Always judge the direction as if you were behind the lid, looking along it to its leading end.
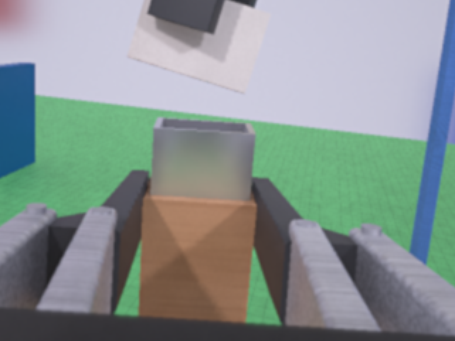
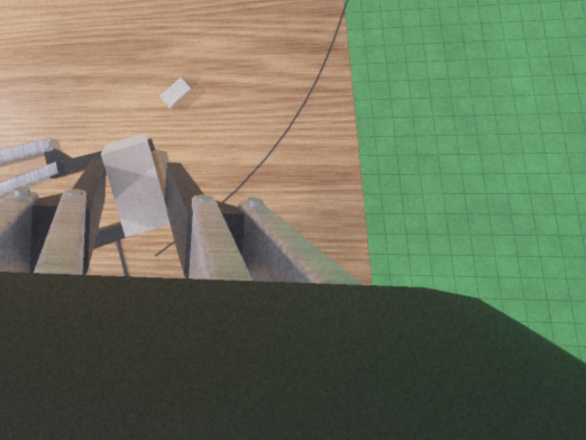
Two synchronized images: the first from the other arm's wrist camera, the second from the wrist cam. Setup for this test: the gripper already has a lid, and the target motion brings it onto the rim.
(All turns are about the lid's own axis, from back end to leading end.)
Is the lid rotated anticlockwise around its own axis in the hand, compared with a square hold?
Yes
